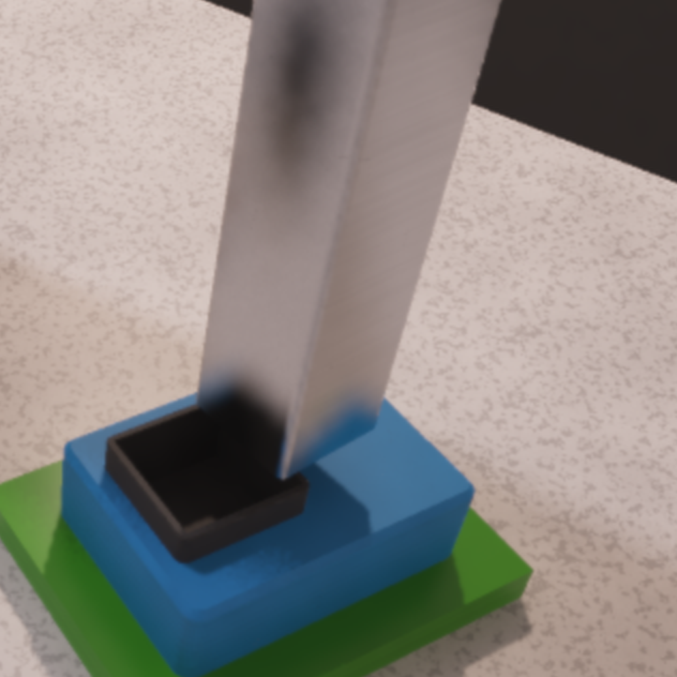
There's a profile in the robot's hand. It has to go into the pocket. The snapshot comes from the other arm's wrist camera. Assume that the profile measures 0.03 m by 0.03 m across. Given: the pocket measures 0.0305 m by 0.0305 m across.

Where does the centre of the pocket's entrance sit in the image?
(207, 461)
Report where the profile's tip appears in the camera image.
(284, 412)
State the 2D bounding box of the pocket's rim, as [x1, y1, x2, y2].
[113, 397, 303, 533]
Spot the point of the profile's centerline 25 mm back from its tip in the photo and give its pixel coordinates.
(303, 328)
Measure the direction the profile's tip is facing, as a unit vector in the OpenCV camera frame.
[-0.04, 0.69, 0.72]
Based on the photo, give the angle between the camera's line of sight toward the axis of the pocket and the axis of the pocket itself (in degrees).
44
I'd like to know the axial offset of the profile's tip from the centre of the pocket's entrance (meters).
0.006
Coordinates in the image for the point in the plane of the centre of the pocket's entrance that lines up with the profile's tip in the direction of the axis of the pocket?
(281, 430)
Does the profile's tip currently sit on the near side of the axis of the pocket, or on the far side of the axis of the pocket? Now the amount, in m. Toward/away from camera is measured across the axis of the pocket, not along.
0.014 m to the far side
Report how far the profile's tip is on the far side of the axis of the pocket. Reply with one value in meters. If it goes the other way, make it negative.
0.014
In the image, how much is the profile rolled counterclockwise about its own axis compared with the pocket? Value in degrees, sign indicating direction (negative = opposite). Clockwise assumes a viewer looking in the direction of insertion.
6
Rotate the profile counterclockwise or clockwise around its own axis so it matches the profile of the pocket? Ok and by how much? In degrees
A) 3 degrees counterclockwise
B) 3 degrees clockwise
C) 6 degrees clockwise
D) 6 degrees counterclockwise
C
